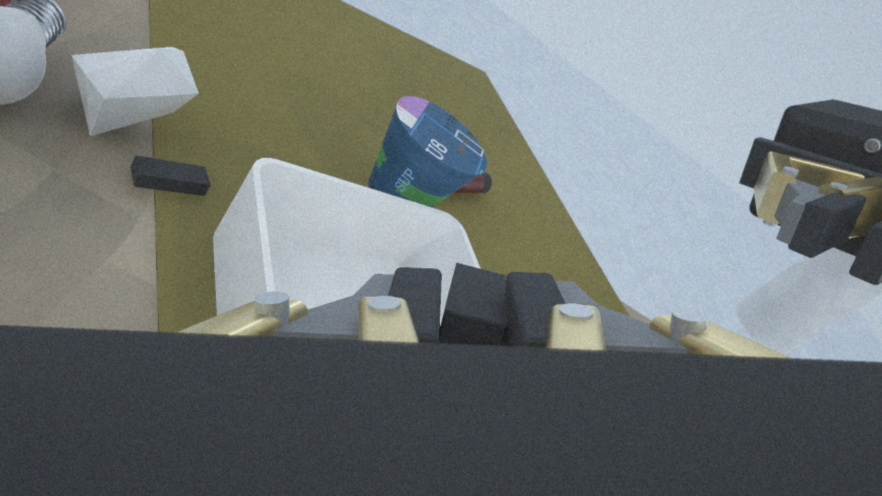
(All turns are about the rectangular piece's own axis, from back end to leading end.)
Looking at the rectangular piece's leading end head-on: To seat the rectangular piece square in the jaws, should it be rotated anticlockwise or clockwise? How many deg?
Clockwise, 12°

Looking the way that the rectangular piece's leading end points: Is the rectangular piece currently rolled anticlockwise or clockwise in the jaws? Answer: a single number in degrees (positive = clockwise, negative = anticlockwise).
12

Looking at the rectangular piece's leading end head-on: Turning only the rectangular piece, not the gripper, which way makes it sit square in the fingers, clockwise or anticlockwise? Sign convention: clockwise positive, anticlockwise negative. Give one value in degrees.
12
